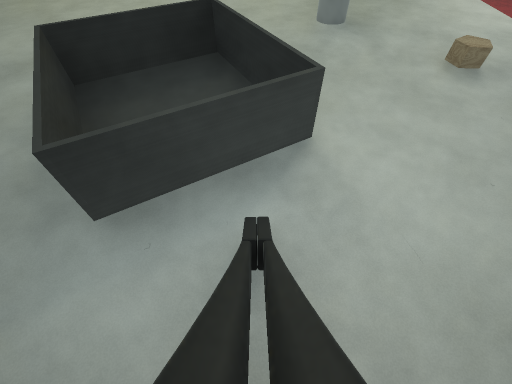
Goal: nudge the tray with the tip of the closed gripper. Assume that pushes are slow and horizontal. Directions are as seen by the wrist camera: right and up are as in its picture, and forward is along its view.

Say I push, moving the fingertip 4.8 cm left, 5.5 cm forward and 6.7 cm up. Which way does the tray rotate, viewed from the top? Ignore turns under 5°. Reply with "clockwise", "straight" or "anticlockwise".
straight
